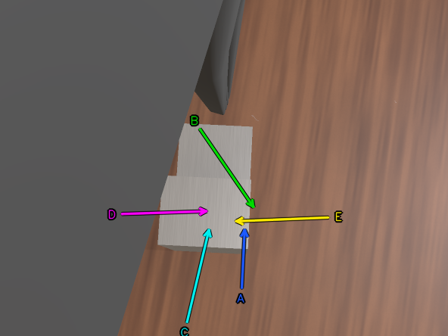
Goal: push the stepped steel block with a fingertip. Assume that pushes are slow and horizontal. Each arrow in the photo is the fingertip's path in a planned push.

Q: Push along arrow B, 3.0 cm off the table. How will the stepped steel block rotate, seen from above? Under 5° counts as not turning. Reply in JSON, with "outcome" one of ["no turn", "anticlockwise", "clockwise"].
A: {"outcome": "clockwise"}
